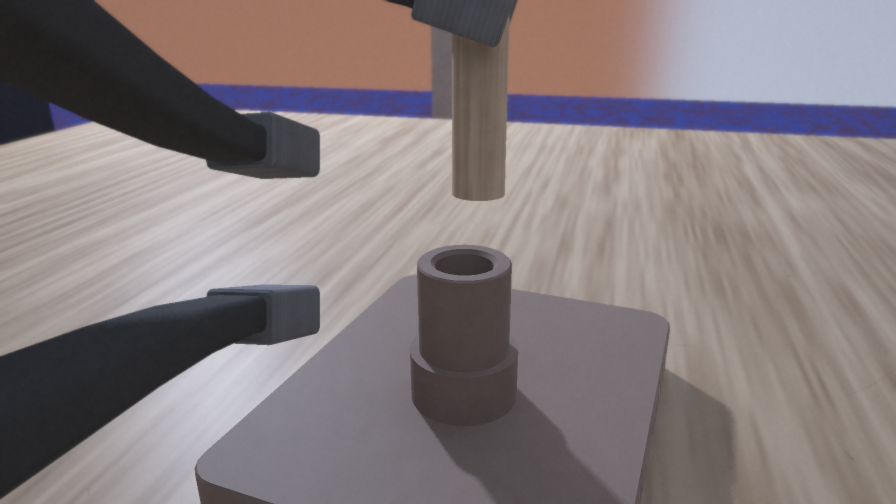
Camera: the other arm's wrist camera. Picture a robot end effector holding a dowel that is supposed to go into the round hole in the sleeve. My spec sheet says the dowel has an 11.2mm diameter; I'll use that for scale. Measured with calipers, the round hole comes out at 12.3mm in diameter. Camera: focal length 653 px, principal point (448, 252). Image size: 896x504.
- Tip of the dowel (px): (478, 194)
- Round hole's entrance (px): (464, 261)
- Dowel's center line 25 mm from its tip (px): (479, 72)
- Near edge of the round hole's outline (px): (463, 273)
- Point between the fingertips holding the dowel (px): (512, 6)
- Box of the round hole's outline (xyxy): [434, 250, 493, 273]
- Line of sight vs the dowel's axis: 75°
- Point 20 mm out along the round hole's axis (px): (464, 167)
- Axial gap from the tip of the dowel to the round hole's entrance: 1.19 cm

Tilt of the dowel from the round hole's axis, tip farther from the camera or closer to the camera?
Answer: Closer

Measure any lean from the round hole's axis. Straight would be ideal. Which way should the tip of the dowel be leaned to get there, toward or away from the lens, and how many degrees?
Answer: Away from the lens, 3°

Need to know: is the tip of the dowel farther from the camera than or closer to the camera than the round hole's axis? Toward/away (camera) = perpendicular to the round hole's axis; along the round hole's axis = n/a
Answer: Farther

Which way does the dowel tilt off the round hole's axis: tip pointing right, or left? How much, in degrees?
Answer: 0°

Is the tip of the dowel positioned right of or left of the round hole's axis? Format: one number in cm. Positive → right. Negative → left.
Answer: 0.29

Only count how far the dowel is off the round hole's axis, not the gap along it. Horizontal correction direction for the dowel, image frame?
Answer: left
